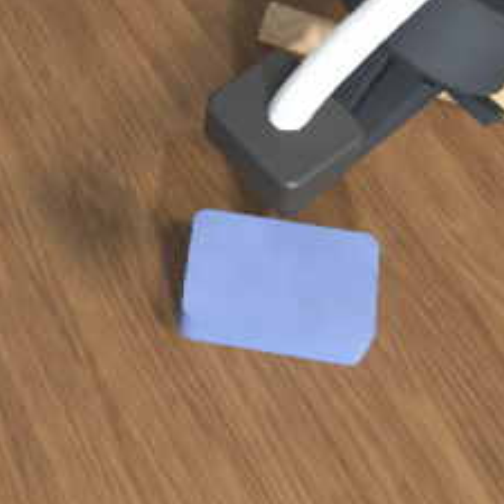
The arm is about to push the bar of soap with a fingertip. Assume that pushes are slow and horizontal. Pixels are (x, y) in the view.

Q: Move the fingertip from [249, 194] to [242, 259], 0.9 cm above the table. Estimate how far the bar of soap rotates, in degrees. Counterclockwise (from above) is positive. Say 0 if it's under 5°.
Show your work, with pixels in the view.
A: In the view, it goes mostly down.
The center of mass is at [278, 286].
The push's line passes left of the center of mass.
Pushing down, left of the center of mass, turns it counterclockwise.
Answer: 15
